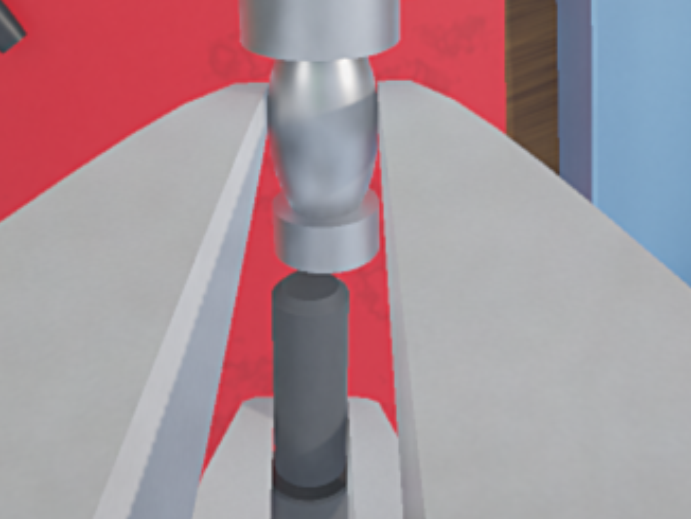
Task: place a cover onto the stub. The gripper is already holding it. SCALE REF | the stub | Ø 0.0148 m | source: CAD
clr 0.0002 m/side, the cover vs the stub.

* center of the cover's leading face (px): (327, 246)
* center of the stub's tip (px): (310, 284)
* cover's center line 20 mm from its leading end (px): (324, 150)
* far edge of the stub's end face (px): (310, 268)
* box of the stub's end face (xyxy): [281, 268, 338, 300]
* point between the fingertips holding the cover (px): (323, 93)
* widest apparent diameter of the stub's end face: 57 px
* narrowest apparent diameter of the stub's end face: 32 px
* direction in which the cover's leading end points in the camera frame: [0.01, 0.94, 0.35]
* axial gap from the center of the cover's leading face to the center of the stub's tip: 5 mm
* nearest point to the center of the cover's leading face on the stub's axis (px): (310, 260)
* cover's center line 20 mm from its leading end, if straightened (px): (327, 151)
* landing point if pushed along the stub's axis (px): (326, 269)
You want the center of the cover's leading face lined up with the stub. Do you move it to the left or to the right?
left
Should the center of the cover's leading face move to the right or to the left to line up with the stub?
left
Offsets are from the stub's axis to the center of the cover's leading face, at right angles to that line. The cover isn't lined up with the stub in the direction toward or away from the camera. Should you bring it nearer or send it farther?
Nearer
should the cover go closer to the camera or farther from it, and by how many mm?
closer to the camera, 5 mm
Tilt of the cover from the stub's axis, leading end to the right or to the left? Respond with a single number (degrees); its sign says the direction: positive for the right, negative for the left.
2
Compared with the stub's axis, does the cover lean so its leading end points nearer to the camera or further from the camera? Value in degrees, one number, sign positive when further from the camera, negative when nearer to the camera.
-1
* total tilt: 2°
